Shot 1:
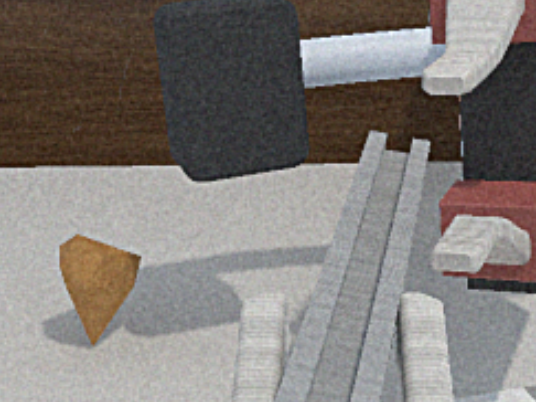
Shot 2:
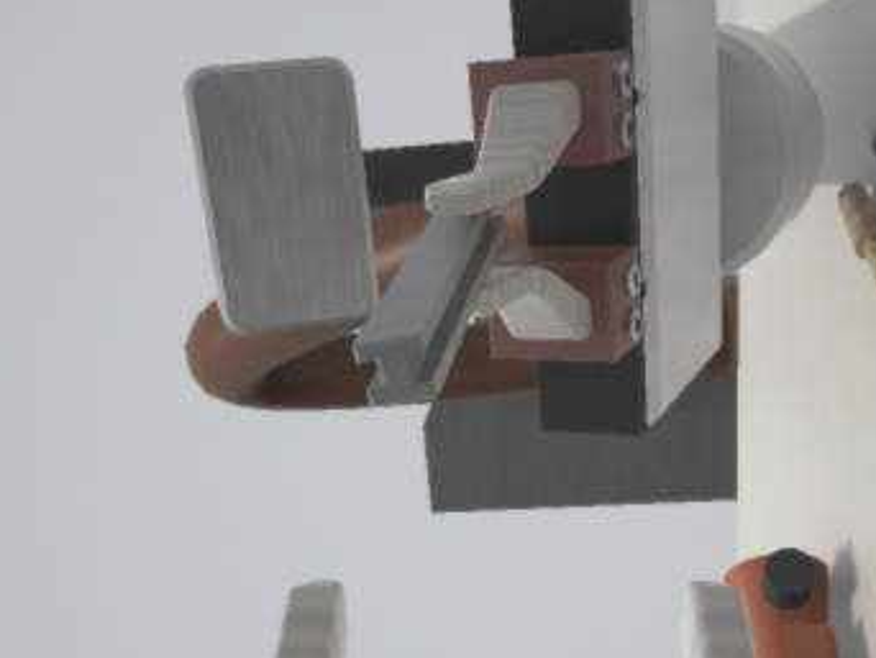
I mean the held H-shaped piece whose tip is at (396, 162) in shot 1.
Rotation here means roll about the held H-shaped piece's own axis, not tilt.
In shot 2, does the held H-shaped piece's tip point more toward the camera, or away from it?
Toward

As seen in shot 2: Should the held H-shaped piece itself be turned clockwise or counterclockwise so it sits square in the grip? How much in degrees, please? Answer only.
7.4° clockwise

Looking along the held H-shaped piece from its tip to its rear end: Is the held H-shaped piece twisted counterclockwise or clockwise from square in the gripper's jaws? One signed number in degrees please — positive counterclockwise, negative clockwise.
7.4

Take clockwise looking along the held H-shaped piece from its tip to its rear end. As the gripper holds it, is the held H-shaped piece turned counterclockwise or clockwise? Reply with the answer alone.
Counterclockwise
